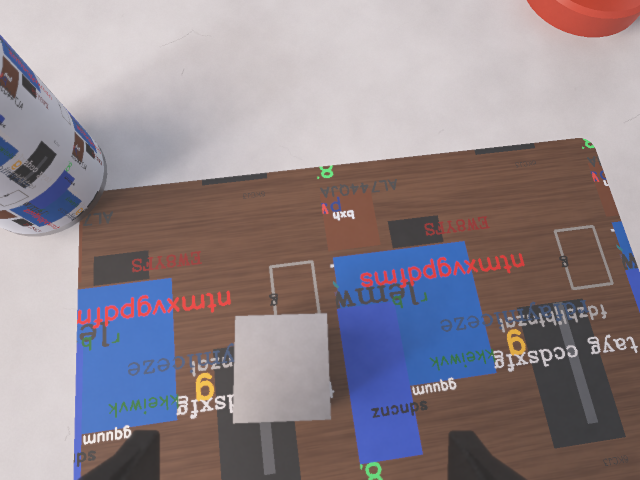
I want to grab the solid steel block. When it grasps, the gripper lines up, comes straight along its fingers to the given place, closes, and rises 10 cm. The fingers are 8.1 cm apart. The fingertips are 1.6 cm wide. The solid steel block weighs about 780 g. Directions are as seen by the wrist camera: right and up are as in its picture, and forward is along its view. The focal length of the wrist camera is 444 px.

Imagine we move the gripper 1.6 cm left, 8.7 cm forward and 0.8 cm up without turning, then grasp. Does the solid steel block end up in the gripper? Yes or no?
Yes

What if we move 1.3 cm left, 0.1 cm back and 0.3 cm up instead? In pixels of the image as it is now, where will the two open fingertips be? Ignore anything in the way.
(112, 454) and (403, 454)

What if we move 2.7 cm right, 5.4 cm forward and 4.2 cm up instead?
(276, 289) and (476, 291)

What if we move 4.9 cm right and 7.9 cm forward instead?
(329, 375) and (504, 376)

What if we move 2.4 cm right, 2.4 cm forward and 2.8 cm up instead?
(256, 342) and (496, 343)

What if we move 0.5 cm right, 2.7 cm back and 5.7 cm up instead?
(140, 261) and (506, 266)

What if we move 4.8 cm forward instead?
(204, 399) and (412, 400)
